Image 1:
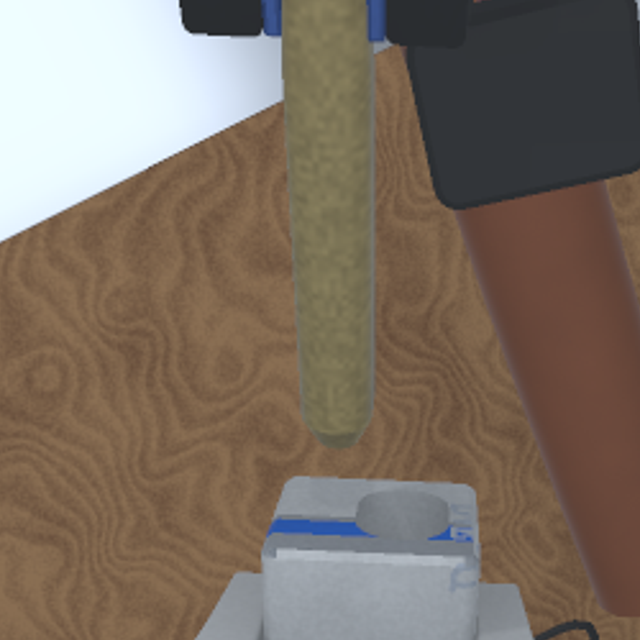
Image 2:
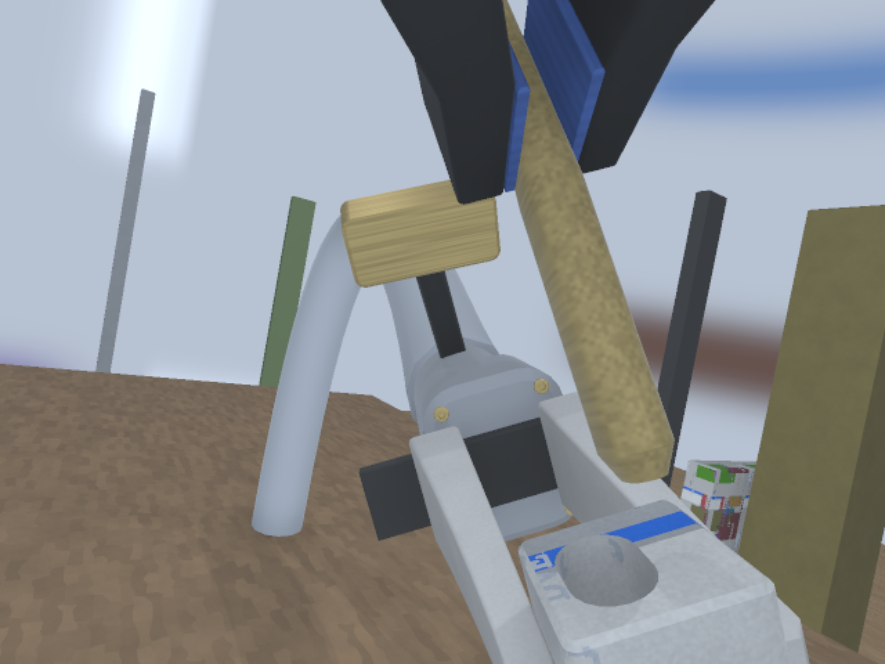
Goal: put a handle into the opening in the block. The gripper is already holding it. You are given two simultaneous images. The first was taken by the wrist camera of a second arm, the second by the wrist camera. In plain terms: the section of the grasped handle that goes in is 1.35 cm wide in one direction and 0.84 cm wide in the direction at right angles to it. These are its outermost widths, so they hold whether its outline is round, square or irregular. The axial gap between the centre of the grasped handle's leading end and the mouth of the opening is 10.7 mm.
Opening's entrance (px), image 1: (402, 513)
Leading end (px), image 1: (339, 429)
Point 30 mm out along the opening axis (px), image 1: (411, 269)
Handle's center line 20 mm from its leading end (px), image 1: (335, 277)
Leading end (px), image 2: (643, 477)
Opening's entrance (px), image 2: (603, 566)
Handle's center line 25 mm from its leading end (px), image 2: (585, 301)
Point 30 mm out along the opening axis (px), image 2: (552, 354)
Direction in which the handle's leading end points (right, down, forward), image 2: [0.26, 0.95, -0.18]
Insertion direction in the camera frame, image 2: [0.25, 0.96, 0.11]
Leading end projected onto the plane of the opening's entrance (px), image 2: (660, 550)
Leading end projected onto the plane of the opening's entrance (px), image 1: (339, 510)

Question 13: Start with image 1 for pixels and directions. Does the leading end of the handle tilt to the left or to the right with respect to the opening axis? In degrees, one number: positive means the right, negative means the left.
1

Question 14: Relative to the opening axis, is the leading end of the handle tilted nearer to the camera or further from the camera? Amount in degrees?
17° further
